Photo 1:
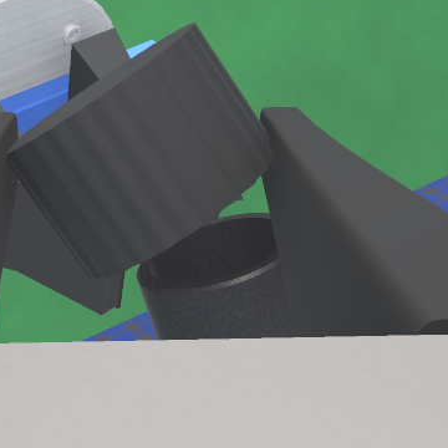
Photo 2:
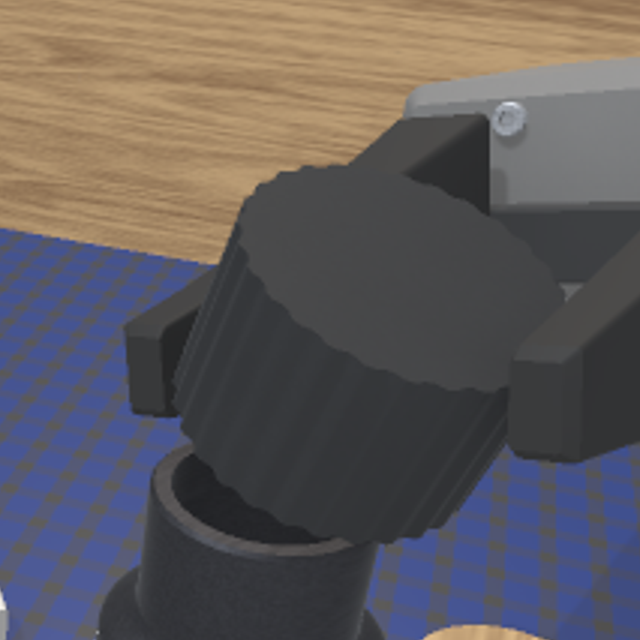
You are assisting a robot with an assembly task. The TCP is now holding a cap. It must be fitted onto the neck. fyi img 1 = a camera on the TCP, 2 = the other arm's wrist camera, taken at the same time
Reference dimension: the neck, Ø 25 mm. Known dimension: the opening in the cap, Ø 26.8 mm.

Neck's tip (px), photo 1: (217, 248)
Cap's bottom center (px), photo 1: (180, 209)
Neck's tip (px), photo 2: (266, 490)
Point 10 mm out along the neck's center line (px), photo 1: (198, 185)
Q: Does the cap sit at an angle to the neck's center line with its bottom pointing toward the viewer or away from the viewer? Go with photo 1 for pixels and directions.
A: Toward
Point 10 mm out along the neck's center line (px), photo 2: (281, 408)
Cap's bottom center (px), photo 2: (322, 422)
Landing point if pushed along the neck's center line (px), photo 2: (308, 491)
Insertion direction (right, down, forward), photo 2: [-0.04, 0.85, 0.52]
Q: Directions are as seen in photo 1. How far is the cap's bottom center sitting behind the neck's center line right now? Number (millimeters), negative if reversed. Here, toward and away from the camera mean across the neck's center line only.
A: -2.9
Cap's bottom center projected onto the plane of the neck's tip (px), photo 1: (197, 263)
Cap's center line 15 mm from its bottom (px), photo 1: (120, 121)
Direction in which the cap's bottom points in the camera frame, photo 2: [-0.20, 0.66, 0.72]
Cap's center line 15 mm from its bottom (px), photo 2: (381, 313)
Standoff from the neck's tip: 8.4 mm
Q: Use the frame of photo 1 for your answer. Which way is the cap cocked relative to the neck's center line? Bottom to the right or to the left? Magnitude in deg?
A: Right, 17 deg
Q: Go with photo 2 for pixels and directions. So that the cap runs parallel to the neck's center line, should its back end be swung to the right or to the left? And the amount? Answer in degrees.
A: Left, 13 deg
